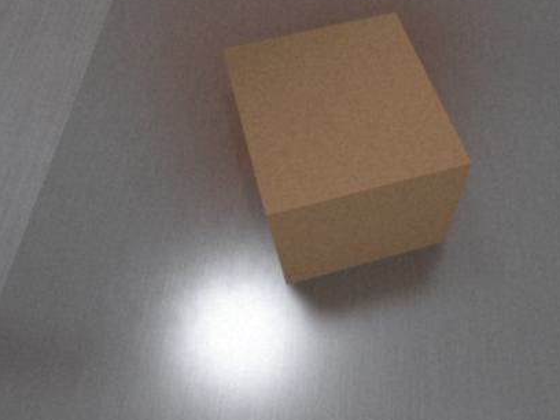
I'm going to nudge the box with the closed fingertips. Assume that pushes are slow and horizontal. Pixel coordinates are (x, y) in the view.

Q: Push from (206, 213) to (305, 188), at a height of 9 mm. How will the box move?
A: It slides along with almost no turn.
